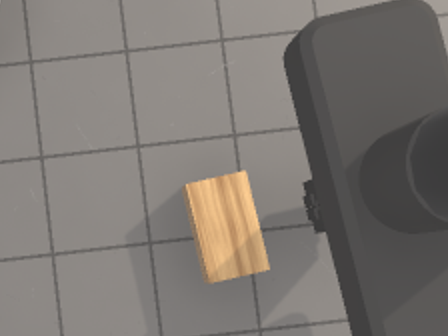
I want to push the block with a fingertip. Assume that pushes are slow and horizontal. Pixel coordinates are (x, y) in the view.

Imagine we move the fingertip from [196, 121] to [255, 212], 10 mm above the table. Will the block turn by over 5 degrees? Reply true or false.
true
